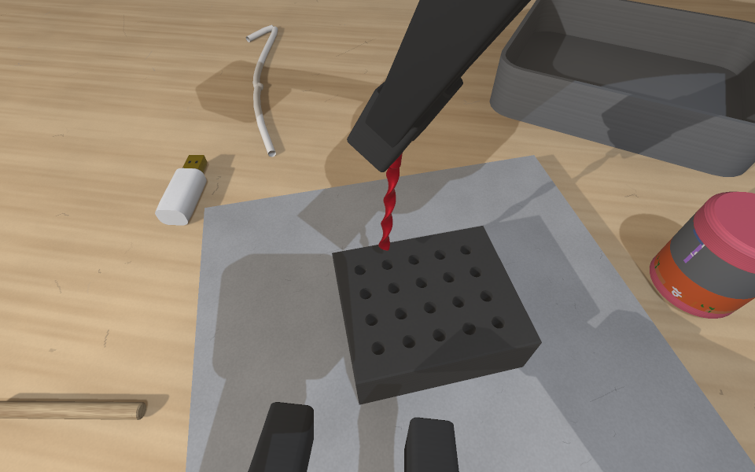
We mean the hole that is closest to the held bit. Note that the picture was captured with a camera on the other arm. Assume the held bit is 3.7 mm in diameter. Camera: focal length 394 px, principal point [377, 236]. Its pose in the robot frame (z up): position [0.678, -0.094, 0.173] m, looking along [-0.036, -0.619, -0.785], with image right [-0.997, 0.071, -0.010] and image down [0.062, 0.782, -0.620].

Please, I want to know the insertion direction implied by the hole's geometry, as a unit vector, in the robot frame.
[0.00, 0.00, -1.00]
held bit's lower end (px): [383, 247]
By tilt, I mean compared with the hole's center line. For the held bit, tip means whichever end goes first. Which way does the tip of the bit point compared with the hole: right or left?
Left
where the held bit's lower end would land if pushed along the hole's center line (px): [383, 262]
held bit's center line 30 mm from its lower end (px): [393, 171]
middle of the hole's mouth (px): [387, 264]
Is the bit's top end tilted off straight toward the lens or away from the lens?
Away from the lens, 7 degrees.
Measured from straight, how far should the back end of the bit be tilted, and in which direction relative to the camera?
7°, toward the camera
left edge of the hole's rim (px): [381, 264]
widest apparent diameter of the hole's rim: 12 px
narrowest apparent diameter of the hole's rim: 10 px
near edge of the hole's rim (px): [387, 269]
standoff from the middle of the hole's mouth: 8.4 mm
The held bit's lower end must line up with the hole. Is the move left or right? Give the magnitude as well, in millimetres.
right, 1.2 mm
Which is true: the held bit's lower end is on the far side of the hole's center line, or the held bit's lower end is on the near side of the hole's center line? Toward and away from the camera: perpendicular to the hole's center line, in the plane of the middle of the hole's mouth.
far side
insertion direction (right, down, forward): [0.01, 0.62, 0.78]
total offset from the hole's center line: 1.5 mm
